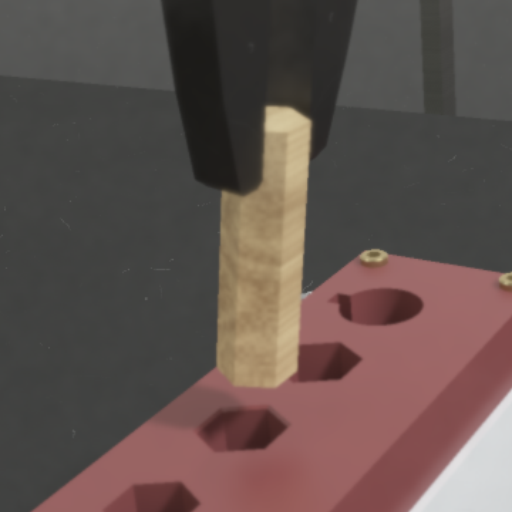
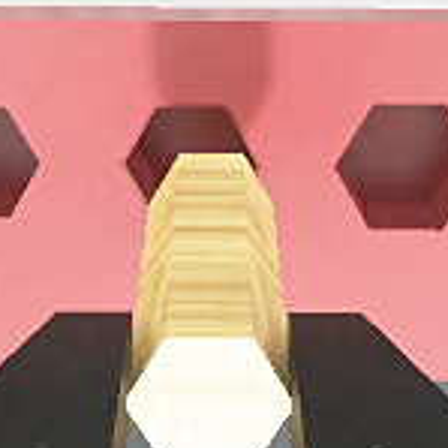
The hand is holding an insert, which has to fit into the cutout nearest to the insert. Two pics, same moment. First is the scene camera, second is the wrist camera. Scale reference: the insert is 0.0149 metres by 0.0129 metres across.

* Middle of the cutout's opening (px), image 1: [242, 427]
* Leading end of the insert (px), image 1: [256, 368]
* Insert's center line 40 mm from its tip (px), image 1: [265, 170]
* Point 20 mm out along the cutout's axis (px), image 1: [232, 333]
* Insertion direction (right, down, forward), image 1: [0.04, 0.93, 0.36]
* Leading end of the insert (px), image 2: [211, 204]
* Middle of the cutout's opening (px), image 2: [190, 165]
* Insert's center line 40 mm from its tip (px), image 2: [209, 354]
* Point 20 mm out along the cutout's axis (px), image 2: [180, 201]
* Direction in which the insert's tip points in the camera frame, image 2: [0.01, -0.40, 0.92]
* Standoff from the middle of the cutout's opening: 11.5 mm
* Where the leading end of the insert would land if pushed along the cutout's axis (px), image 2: [214, 183]
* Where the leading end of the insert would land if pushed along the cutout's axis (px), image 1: [261, 422]
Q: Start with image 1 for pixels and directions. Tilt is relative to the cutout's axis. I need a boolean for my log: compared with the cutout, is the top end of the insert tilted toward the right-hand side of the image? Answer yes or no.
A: yes
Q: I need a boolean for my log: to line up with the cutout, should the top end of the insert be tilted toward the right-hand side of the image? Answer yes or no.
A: no
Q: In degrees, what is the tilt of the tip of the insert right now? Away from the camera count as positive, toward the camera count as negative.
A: +2°
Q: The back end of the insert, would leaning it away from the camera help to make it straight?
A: Yes
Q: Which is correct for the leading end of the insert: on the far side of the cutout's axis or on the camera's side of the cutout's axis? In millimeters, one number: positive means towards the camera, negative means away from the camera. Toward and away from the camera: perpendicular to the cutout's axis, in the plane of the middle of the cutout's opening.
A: -1.1
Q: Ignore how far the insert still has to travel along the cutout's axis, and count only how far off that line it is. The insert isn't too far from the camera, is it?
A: Yes, it is.
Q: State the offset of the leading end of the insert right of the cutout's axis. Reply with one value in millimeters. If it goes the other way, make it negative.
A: 3.8
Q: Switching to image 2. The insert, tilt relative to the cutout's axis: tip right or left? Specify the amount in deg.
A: Left, 2°
